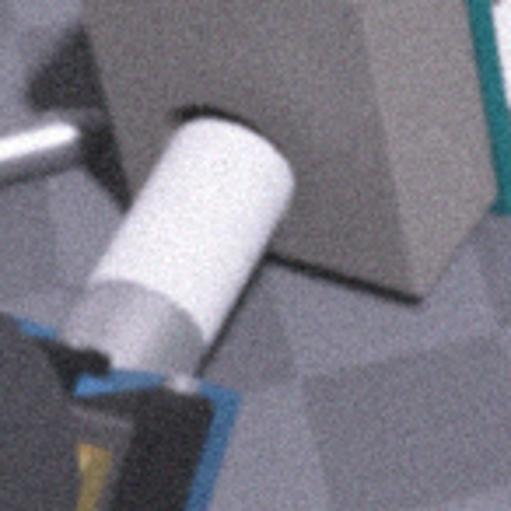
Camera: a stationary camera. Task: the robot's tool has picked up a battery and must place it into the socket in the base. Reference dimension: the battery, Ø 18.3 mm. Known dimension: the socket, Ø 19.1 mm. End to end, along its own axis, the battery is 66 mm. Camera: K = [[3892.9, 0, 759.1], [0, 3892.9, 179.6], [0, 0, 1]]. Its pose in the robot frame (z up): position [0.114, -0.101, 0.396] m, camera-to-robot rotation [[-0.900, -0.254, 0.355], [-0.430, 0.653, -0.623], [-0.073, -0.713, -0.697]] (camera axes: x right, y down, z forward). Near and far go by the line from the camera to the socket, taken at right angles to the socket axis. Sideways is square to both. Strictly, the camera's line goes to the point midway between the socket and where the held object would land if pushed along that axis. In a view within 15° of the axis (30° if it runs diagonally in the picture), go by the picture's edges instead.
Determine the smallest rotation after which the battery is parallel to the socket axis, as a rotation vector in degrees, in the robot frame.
[3, 0, -6]

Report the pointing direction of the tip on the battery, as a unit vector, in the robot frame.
[0.11, -0.99, 0.05]

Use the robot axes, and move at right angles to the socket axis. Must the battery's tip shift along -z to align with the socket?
Yes

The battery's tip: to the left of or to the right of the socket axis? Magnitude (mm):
Right, 0.7 mm

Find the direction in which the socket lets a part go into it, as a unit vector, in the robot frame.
[0.00, -1.00, 0.00]

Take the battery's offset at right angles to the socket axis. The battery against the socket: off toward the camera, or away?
toward the camera

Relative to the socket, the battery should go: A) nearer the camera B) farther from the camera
B

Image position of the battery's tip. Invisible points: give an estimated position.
(234, 165)

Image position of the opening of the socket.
(229, 164)

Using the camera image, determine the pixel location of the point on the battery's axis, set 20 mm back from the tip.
(174, 270)

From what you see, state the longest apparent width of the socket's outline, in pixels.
136 px

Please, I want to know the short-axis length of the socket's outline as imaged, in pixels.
76 px

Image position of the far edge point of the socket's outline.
(206, 194)

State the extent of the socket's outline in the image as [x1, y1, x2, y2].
[171, 112, 288, 215]

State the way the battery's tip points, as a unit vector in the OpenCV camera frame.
[0.33, -0.71, 0.62]

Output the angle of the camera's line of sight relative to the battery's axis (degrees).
55°

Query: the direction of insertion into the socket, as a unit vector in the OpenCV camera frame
[0.43, -0.65, 0.62]

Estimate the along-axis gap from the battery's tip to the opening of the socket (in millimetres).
4.4 mm

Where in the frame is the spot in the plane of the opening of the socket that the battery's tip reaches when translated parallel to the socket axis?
(251, 145)

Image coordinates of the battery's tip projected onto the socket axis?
(213, 185)
